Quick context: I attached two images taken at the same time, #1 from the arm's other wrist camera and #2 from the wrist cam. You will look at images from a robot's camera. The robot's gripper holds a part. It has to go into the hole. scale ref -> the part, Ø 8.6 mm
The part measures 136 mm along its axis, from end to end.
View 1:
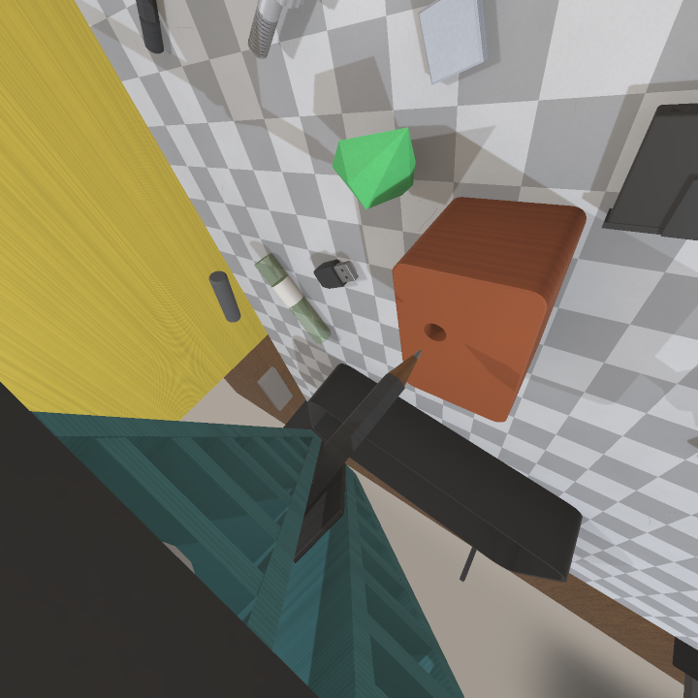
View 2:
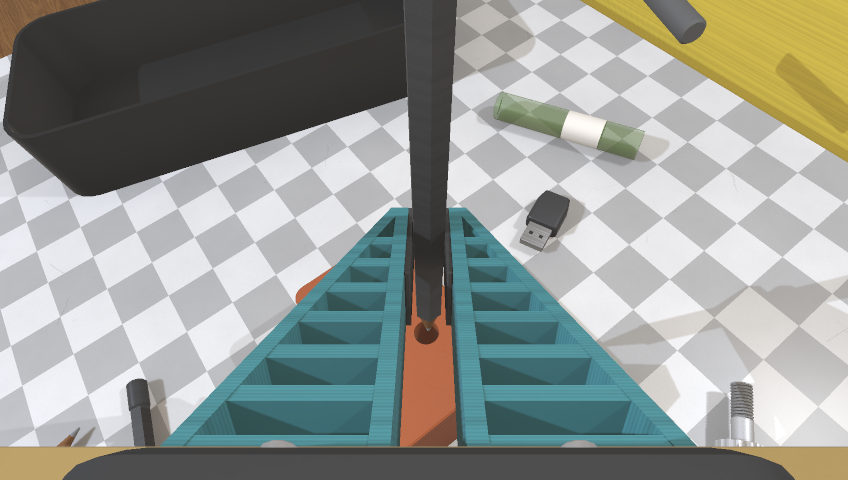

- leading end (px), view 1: [420, 350]
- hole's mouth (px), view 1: [434, 332]
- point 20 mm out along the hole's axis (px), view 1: [410, 369]
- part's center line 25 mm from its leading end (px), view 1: [378, 401]
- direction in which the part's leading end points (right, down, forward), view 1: [0.64, -0.65, 0.41]
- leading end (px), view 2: [428, 329]
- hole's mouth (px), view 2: [426, 332]
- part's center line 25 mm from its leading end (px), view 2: [428, 296]
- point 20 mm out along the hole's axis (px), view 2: [421, 310]
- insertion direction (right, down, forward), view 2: [0.08, 0.52, 0.85]
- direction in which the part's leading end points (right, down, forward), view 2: [0.00, 0.55, 0.83]
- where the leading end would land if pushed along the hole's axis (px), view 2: [431, 343]
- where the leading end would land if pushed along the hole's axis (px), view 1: [437, 325]
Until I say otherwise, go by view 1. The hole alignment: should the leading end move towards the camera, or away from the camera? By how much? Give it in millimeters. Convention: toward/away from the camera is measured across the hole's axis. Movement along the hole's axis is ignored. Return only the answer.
5 mm away
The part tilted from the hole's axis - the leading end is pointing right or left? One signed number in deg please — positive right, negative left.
+5.2
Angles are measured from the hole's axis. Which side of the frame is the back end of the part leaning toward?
Left
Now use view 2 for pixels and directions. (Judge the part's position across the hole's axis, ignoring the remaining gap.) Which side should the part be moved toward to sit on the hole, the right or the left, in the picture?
left
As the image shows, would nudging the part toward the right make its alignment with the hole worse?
Yes
